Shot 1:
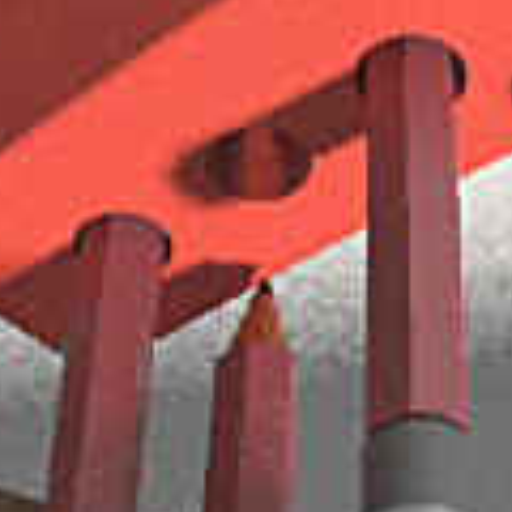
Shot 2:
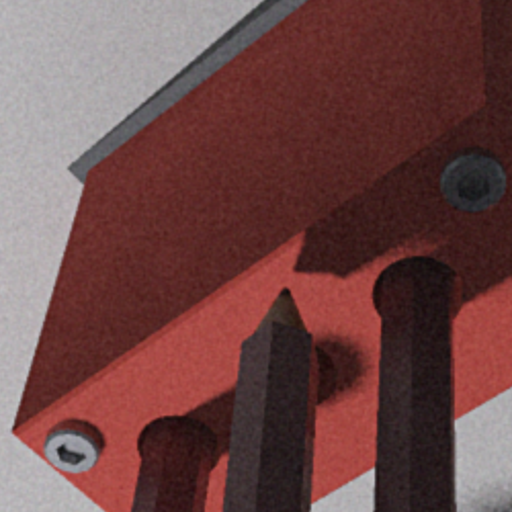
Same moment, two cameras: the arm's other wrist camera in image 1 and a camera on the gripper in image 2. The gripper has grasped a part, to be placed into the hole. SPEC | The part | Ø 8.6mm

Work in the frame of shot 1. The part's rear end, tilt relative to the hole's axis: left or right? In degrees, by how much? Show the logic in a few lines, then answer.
Leading end at (264, 280)
20 mm back along its center line: (253, 437)
If it were straight, that would be at (256, 437)
The difference has a component of 3.6 px left
At about 10.61 px/mm, that's 3.6 / 10.61 = 0.3 mm
Its rear end leans asin(0.3 / 20) = 1° that way, so its leading end points right
So: Left, 1°
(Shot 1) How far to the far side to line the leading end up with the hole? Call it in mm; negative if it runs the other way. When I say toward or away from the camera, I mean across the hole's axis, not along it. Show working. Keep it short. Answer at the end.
Shot 1: leading end at (264, 280), hole at (257, 165)
Shot 2: leading end at (285, 290), hole at (293, 375)
Let g be the gap along the axis, d the offset away from shot 1's camera, and s the offset to the right in shot 1
s ≈ 1.4 mm
In shot 1 it looks 11.9 mm out along the axis: 0.69 g + 0.72 d = 11.9
In shot 2 it looks -9.1 mm out along the axis: 0.61 g - 0.8 d + 0.02 s = -9.1
Solving: g = 3.0 mm, d = 13.7 mm
So: -13.7
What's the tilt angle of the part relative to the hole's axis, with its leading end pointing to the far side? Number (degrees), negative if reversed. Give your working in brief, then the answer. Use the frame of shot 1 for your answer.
If it were straight, the part would be seen about 48° from end-on
It's seen about 48° from end-on
Its rear end leans 48 - 48 = 0°
So: 0
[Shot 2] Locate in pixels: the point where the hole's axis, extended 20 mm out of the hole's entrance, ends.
(281, 488)
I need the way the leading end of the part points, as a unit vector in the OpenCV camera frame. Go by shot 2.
[0.02, -0.71, 0.70]
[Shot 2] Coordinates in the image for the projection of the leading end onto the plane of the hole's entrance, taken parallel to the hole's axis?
(287, 275)
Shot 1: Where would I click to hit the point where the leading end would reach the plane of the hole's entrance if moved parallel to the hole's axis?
(266, 259)
